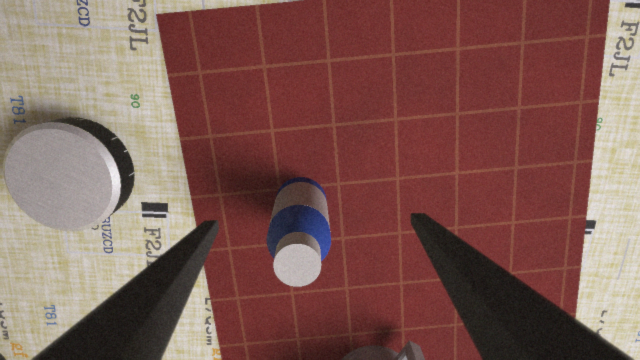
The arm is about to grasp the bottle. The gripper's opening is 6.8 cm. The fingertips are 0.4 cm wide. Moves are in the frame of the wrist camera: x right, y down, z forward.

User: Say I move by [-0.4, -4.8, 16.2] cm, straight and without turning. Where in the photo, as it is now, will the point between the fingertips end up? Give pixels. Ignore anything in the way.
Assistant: [312, 135]

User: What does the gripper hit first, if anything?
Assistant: Nothing

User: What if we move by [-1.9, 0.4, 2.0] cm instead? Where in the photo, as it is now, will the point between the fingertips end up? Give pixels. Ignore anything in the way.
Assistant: [268, 226]

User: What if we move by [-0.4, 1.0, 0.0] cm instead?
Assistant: [303, 249]
